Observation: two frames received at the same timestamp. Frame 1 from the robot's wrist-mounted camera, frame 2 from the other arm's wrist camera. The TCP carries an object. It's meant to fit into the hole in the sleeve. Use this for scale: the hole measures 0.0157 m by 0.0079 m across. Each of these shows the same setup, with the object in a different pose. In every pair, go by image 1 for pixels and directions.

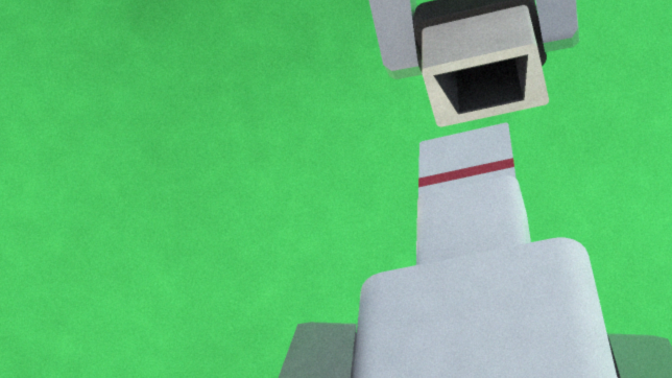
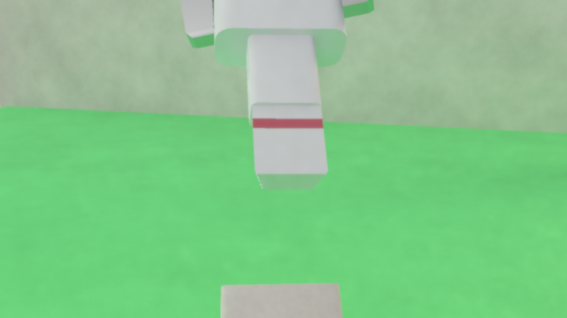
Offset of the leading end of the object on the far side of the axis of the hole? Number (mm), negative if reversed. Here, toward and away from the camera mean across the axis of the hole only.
-1
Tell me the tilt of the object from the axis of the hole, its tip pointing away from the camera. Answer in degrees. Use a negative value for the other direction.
-0.2
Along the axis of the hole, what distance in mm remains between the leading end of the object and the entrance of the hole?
22 mm

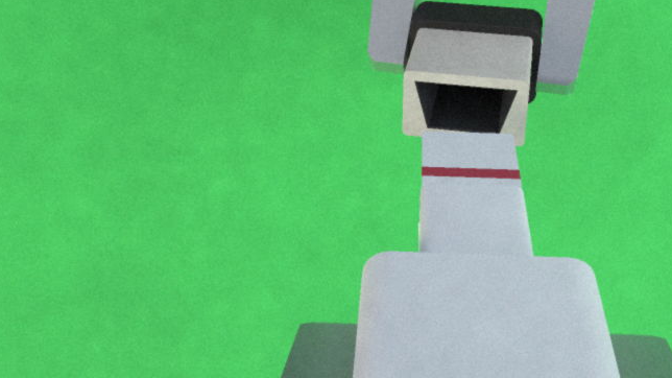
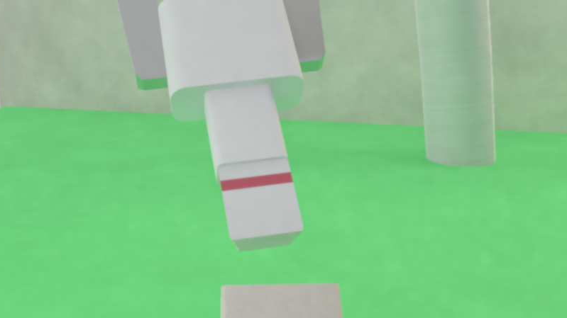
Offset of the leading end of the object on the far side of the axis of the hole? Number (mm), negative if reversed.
+1
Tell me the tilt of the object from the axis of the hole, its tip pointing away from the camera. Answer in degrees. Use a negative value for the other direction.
+1.0
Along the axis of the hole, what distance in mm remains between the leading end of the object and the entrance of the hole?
11 mm

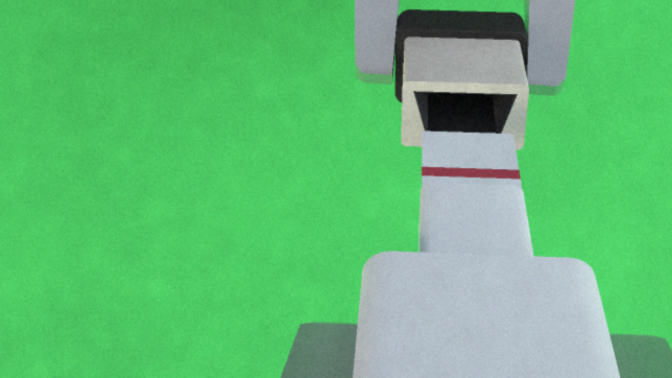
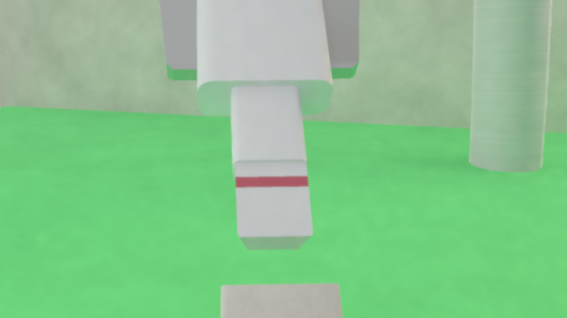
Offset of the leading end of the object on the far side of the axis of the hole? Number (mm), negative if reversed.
0
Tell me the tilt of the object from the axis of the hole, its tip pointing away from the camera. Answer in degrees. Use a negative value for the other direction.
0.0
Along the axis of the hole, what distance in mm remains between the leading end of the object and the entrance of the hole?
10 mm

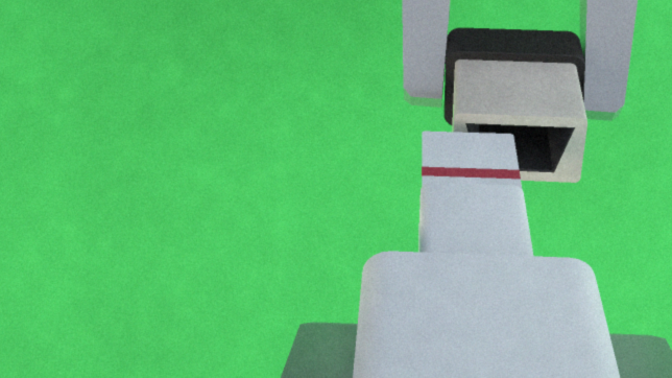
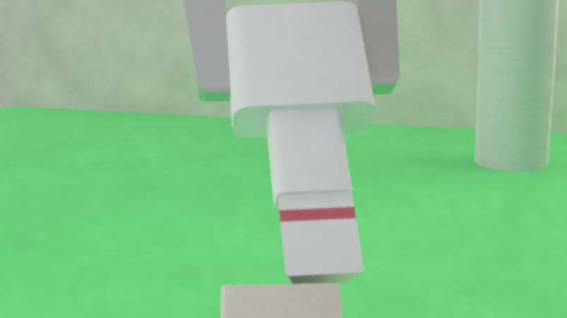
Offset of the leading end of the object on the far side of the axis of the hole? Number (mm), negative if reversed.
-2
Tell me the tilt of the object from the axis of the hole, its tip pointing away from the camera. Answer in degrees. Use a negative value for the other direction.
+2.9
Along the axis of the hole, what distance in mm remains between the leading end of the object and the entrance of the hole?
3 mm

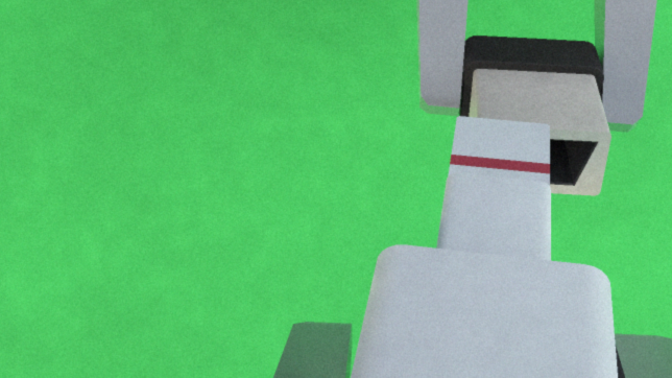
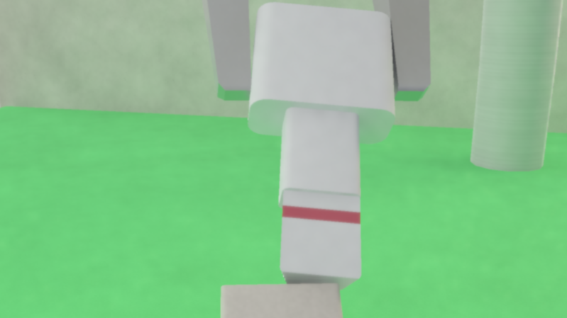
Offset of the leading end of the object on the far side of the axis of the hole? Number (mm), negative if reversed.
-6
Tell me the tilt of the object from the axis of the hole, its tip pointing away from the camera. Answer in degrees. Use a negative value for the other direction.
+1.5
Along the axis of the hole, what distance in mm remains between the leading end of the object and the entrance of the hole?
1 mm

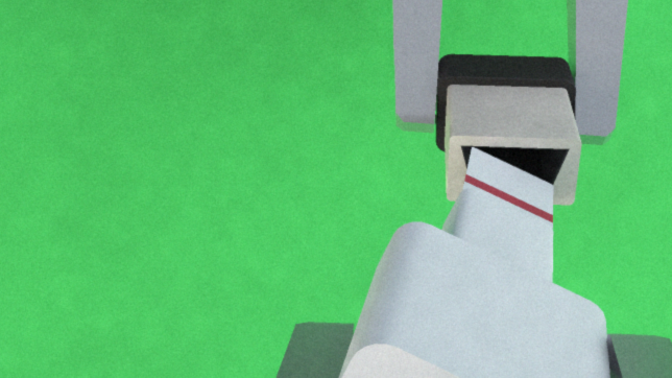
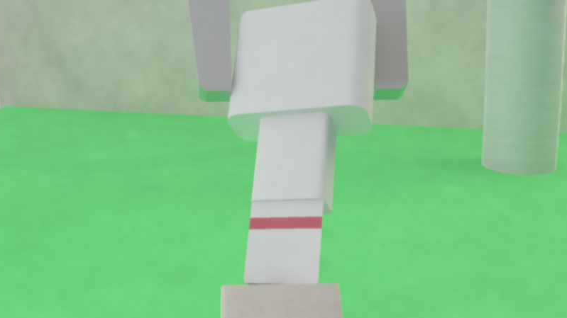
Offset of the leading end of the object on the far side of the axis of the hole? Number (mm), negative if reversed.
+1
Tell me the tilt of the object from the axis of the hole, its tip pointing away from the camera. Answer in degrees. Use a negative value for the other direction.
+8.8
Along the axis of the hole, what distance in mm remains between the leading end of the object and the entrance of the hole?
2 mm
